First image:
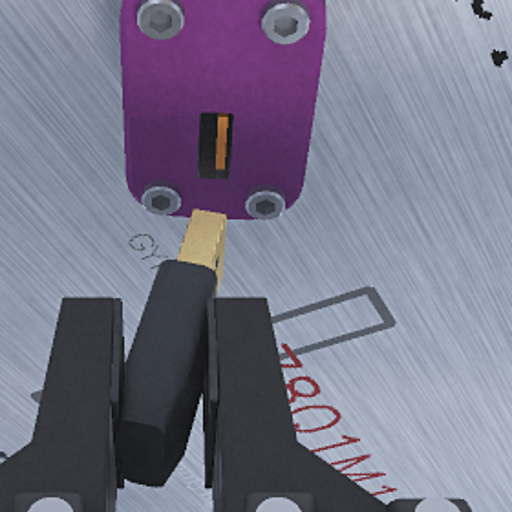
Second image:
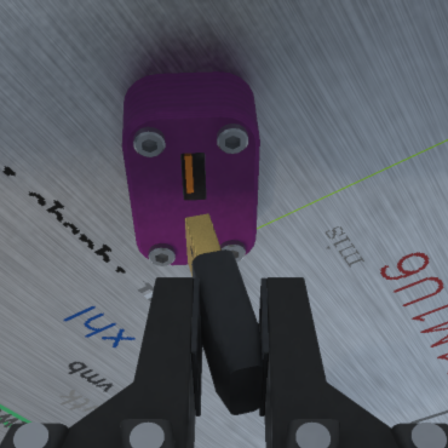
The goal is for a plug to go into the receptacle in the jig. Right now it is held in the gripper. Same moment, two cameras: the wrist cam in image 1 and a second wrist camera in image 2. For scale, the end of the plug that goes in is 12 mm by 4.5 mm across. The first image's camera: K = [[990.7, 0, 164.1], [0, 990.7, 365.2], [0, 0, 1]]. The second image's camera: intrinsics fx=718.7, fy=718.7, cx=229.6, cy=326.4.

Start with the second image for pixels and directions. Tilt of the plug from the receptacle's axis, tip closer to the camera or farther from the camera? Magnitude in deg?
0 degrees

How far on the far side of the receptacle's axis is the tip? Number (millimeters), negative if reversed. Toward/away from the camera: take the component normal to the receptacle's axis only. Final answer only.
-1.1
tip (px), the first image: [208, 242]
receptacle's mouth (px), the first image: [215, 147]
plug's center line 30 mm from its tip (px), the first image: [152, 424]
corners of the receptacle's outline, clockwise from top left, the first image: [199, 111], [234, 113], [229, 179], [197, 178]
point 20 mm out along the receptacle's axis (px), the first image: [210, 247]
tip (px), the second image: [198, 238]
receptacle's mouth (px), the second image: [193, 177]
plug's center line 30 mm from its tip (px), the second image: [239, 369]
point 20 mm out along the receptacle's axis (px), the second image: [197, 250]
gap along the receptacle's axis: 18.1 mm
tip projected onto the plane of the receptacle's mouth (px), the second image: [194, 173]
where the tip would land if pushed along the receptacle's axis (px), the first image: [213, 152]

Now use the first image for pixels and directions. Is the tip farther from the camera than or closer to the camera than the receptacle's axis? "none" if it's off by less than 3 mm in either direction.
none

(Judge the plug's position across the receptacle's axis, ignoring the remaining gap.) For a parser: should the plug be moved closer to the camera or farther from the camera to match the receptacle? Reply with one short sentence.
It should be moved closer to the camera.

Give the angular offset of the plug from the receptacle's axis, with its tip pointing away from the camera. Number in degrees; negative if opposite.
0

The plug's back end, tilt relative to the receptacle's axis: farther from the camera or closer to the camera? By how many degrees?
0 degrees
